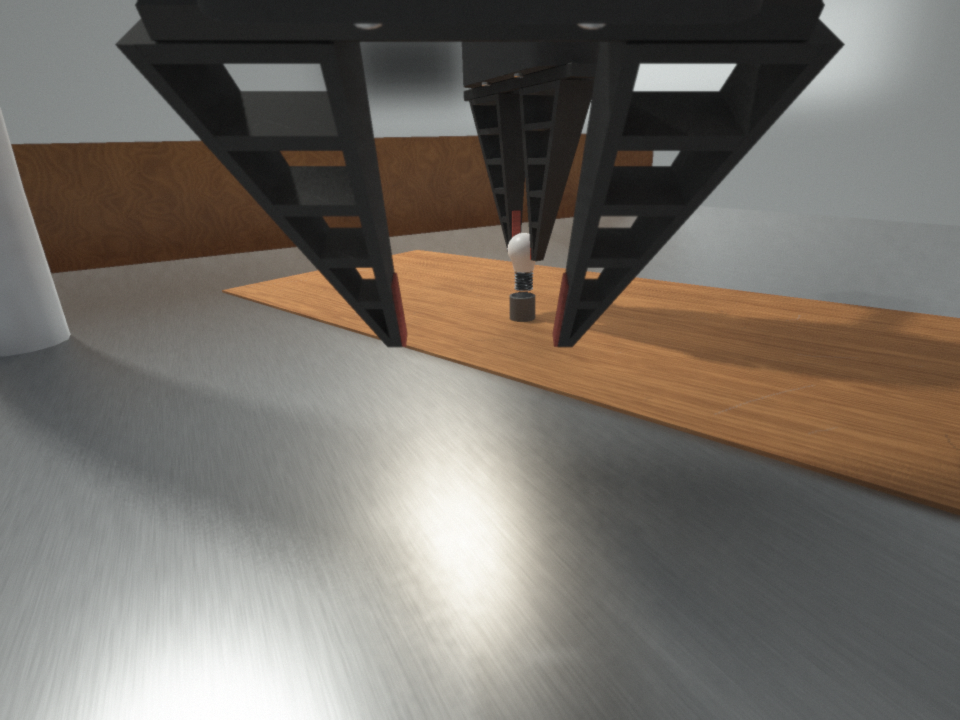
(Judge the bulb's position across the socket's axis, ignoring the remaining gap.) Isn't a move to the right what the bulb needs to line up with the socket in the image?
No
